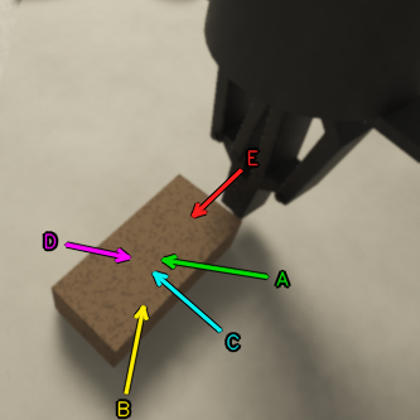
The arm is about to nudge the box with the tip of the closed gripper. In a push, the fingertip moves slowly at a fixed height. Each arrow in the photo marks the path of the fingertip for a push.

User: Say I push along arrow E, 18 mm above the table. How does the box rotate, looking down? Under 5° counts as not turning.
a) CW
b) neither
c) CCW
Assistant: b
